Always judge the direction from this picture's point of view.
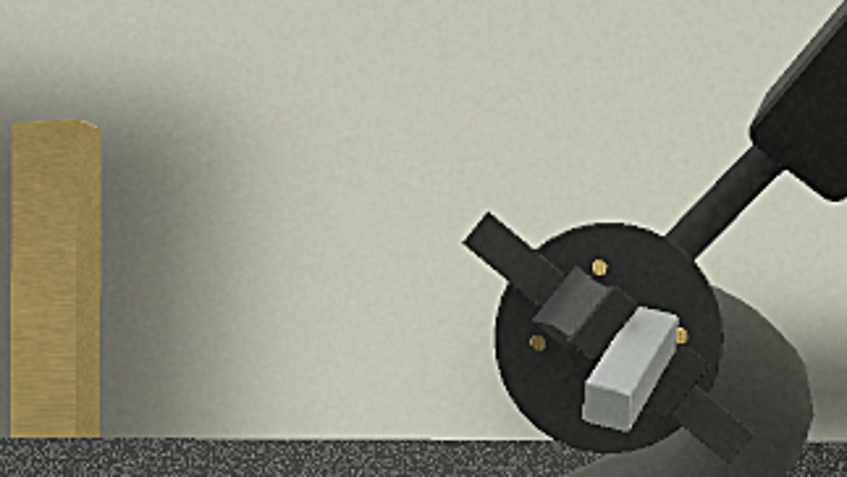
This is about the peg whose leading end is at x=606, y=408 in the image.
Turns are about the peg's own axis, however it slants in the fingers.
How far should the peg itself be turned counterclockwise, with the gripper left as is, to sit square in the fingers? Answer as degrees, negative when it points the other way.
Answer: -32
